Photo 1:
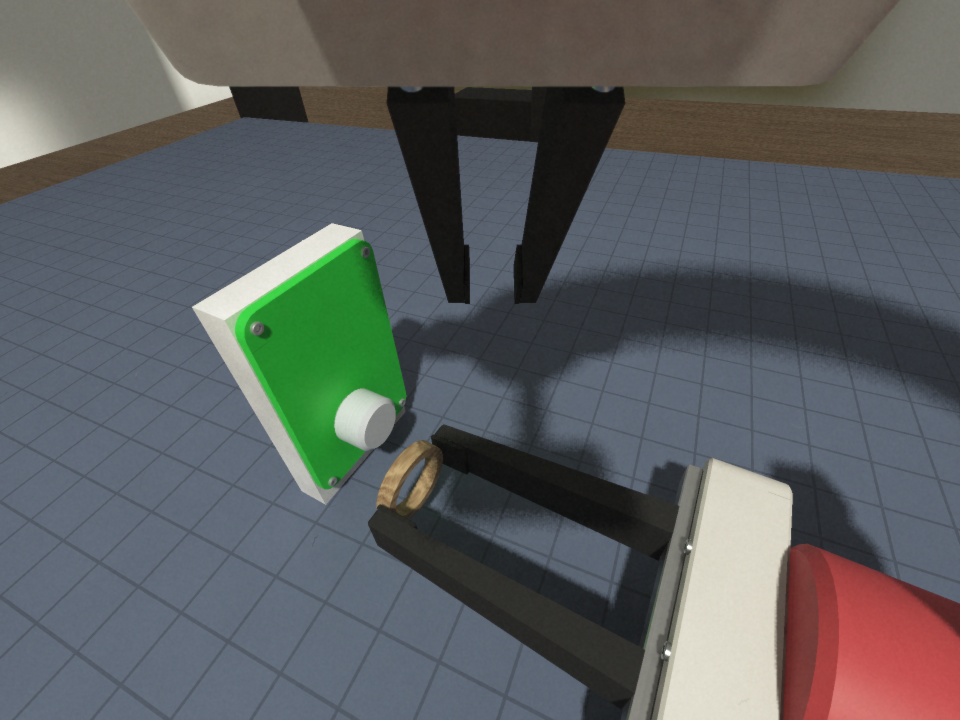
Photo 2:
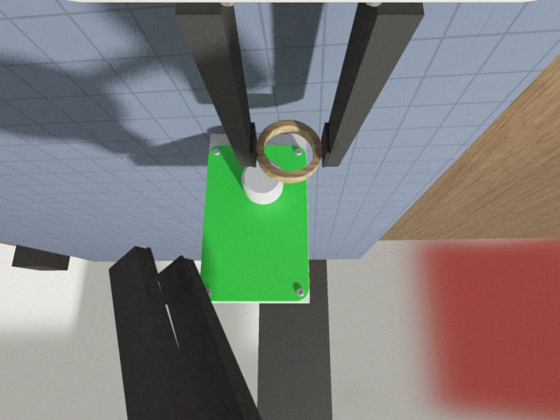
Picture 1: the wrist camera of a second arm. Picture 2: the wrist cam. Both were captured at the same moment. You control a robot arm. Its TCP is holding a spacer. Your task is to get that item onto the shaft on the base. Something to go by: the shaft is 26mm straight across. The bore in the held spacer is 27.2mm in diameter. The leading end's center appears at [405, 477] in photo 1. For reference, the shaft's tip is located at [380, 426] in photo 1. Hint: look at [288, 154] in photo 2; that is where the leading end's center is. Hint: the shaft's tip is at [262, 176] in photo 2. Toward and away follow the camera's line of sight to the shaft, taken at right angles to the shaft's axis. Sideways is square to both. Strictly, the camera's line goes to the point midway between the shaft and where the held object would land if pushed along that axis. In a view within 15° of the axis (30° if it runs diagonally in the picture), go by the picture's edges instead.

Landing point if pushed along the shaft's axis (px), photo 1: [360, 455]

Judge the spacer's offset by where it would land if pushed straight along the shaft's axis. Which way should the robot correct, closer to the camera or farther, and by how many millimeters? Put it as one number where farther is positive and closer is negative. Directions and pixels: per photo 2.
-2.7 mm

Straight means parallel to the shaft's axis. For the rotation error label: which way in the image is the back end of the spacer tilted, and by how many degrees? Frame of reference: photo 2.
Right, 4°

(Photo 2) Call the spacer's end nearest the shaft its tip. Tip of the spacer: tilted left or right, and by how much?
Left by 4°
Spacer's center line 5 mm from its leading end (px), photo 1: [414, 483]
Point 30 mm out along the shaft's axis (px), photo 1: [435, 450]
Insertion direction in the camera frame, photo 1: [-0.88, -0.30, 0.38]
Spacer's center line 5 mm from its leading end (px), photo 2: [289, 149]
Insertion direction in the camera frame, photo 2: [0.00, 0.28, 0.96]
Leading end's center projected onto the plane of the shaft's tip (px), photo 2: [287, 171]
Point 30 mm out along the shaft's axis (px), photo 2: [259, 155]
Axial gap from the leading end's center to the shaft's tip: 24.5 mm
